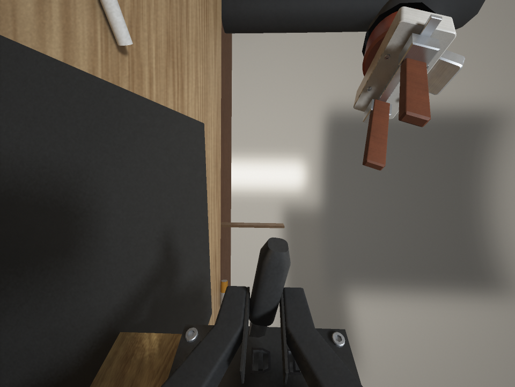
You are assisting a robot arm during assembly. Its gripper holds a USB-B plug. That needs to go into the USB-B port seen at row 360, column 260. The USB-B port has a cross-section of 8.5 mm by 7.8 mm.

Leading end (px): (257, 328)
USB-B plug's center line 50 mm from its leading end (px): (277, 248)
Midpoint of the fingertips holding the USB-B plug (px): (264, 293)
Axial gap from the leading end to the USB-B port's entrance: 15.4 mm
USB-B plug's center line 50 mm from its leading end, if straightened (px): (255, 255)
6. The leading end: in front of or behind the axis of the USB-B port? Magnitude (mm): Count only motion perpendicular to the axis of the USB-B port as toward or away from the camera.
Behind, 6.7 mm
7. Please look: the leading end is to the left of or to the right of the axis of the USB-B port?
Left
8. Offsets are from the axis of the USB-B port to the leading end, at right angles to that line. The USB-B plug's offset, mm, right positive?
-1.5 mm
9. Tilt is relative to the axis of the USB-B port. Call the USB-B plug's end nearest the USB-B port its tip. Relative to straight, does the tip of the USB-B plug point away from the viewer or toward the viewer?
toward
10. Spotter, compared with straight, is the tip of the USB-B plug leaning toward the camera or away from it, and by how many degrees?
Toward the camera, 4.8°
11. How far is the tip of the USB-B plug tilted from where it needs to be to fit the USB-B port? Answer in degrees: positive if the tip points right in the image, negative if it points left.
-9.4°
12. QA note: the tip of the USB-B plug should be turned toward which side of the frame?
Right
